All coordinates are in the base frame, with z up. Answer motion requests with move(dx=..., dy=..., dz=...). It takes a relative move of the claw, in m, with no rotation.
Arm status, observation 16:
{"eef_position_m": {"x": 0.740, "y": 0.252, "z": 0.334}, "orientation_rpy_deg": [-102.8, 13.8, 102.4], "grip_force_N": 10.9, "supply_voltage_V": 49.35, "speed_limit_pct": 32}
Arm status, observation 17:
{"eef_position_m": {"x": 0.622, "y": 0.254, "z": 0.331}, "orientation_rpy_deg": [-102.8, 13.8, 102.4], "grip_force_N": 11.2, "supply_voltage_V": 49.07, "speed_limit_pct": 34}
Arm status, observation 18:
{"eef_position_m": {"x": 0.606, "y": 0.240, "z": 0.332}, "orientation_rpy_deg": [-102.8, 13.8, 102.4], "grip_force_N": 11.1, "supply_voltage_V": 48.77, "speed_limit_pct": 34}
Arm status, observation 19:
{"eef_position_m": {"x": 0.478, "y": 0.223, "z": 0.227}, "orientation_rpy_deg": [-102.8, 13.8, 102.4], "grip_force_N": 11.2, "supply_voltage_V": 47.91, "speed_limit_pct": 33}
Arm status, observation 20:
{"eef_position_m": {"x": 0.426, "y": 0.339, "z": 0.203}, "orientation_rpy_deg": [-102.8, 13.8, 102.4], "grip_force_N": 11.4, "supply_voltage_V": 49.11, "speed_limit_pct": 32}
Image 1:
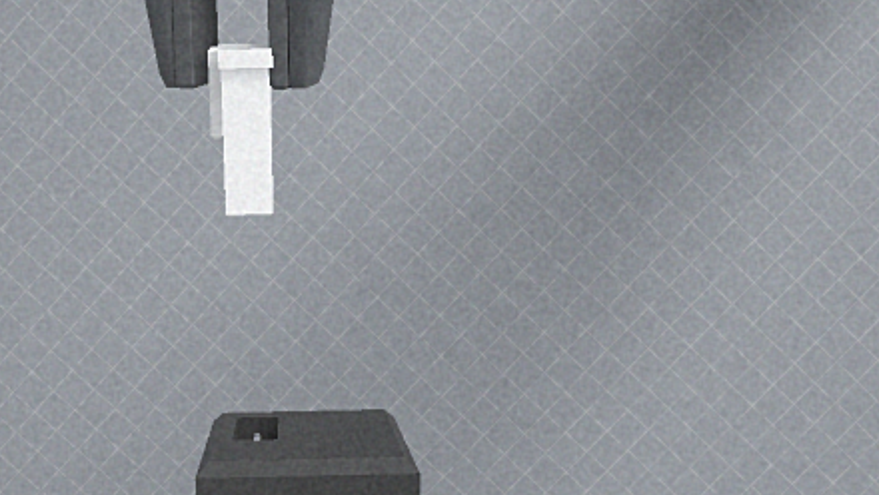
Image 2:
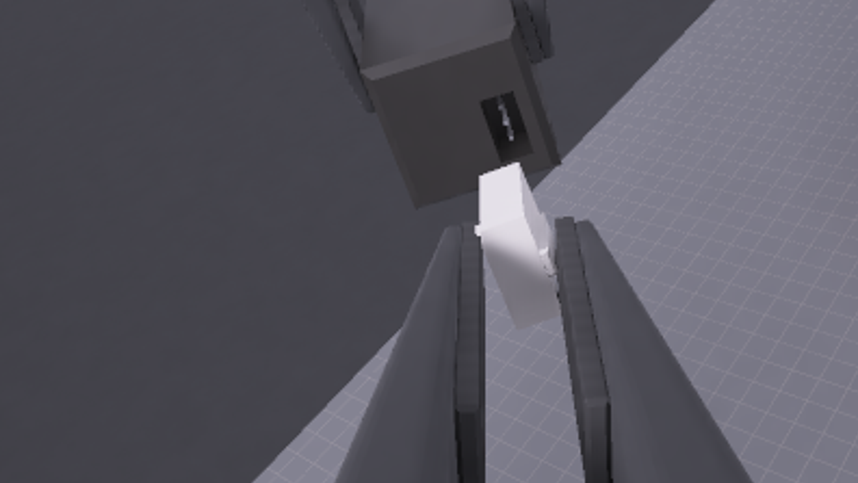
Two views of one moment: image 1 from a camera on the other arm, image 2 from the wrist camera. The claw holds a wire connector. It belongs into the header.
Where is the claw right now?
{"x": 0.426, "y": 0.339, "z": 0.203}

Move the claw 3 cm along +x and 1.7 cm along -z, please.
move(dx=0.030, dy=0.000, dz=-0.017)

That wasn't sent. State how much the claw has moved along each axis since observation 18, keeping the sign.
{"x": -0.180, "y": 0.099, "z": -0.129}
